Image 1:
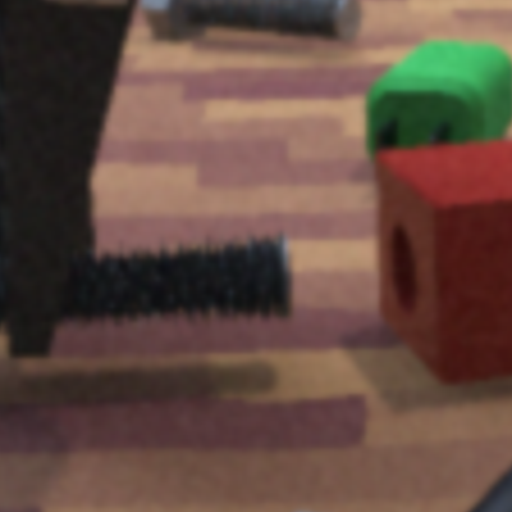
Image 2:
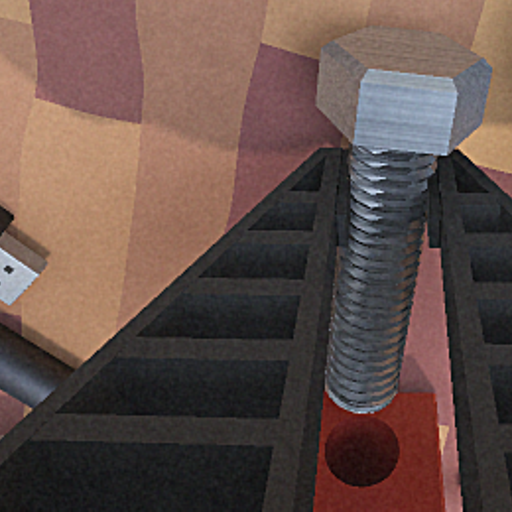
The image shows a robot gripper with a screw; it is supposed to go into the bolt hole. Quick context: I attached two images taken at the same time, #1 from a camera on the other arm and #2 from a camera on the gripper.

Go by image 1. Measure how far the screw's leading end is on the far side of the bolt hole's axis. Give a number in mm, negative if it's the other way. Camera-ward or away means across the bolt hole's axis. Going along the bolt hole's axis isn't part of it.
-0.4
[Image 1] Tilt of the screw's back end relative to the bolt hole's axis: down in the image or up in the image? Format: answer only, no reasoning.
up
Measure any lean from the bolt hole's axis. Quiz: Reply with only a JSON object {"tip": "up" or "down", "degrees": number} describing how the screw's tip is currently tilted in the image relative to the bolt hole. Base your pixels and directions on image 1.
{"tip": "down", "degrees": 2}
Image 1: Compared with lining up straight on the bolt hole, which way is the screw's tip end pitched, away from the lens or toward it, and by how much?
Toward the lens, 7°
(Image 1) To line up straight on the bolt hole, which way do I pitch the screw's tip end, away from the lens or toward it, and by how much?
Away from the lens, 7°
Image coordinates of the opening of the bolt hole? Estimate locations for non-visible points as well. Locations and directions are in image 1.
[403, 269]
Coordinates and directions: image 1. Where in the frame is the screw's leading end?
[287, 275]
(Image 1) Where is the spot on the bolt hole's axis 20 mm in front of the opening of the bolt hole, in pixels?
[294, 281]
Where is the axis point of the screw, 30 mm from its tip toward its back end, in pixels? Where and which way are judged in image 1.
[116, 286]
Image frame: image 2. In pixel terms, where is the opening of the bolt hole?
[362, 449]
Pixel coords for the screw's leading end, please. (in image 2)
[360, 381]
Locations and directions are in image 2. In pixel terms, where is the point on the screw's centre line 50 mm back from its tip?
[390, 169]
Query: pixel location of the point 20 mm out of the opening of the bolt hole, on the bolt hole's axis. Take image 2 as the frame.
[360, 380]
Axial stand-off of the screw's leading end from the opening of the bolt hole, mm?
21.1 mm
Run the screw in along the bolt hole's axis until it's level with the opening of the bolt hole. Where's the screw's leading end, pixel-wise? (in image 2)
[361, 454]
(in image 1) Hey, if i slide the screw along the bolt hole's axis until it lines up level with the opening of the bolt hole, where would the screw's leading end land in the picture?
[403, 263]
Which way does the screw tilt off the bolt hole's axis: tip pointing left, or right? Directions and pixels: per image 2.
left
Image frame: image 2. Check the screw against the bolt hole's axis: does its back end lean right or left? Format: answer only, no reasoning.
right
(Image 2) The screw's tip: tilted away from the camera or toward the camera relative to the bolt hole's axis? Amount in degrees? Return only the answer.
0 degrees
